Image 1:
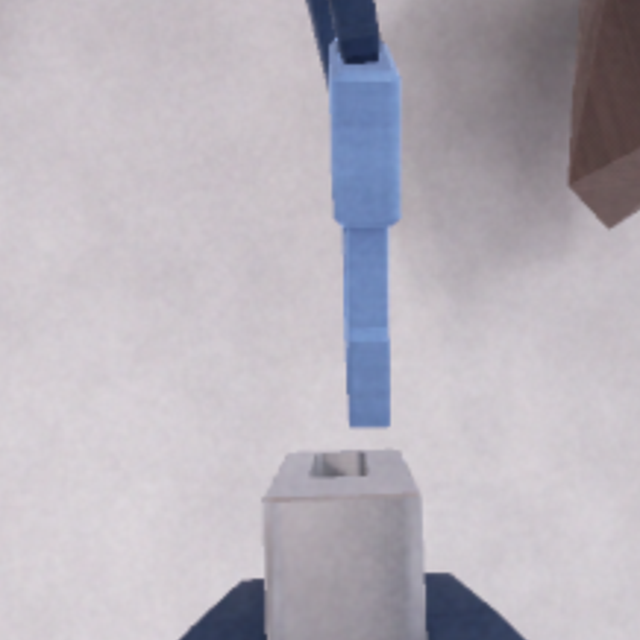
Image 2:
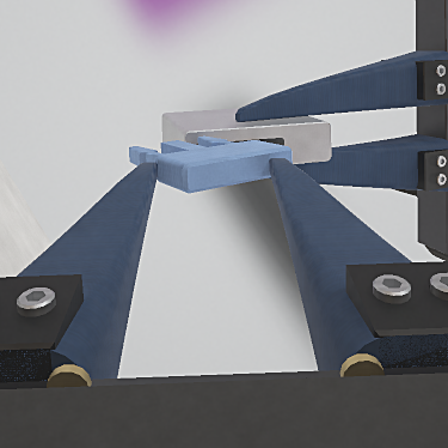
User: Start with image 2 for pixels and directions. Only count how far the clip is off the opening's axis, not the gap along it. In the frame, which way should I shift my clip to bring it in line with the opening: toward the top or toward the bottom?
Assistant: bottom

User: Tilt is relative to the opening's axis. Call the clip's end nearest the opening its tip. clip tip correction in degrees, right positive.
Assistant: 18

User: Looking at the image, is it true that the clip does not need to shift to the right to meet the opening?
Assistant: No

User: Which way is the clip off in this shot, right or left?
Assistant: It's off to the left.
